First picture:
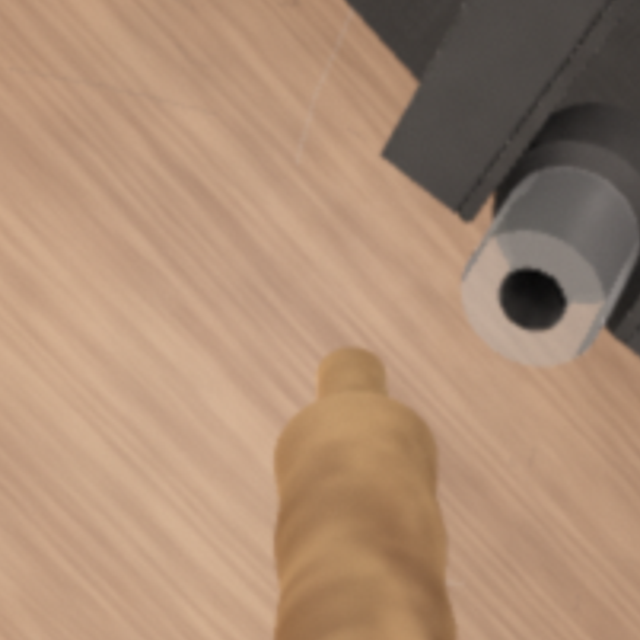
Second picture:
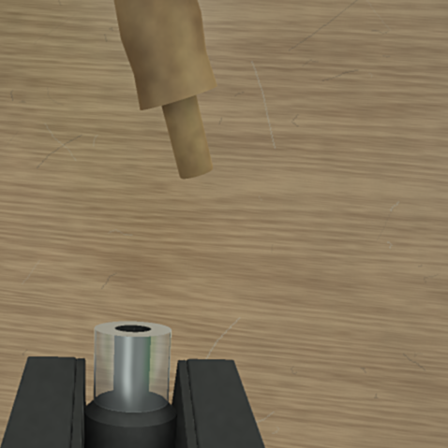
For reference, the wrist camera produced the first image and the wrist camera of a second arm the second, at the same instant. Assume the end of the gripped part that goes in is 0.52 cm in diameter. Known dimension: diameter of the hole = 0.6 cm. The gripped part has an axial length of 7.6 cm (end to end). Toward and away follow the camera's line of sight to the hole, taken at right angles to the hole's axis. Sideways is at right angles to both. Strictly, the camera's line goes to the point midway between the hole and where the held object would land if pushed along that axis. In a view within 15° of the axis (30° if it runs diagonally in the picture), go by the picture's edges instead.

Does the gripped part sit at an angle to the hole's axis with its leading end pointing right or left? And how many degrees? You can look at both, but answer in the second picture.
Right, 17°

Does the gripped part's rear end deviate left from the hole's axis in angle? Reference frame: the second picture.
Yes

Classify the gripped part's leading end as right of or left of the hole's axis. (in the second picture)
Right

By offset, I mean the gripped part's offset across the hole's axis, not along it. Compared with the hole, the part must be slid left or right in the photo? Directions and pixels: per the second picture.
Left

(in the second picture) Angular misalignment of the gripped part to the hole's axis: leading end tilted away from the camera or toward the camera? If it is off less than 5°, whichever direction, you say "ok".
Away

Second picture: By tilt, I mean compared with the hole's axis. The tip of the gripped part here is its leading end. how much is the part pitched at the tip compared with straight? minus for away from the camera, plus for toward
-13°
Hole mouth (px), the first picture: (532, 300)
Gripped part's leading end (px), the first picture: (351, 375)
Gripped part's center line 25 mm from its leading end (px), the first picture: (362, 585)
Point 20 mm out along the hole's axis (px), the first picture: (459, 424)
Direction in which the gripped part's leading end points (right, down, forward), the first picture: [-0.05, -0.66, 0.75]
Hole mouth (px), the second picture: (132, 328)
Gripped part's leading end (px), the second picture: (196, 173)
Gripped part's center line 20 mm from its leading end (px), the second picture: (162, 32)
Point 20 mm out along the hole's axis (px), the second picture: (136, 202)
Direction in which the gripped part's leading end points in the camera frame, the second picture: [0.29, 0.87, 0.39]
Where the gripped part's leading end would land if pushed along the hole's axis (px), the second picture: (188, 330)
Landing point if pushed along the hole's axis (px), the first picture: (452, 225)
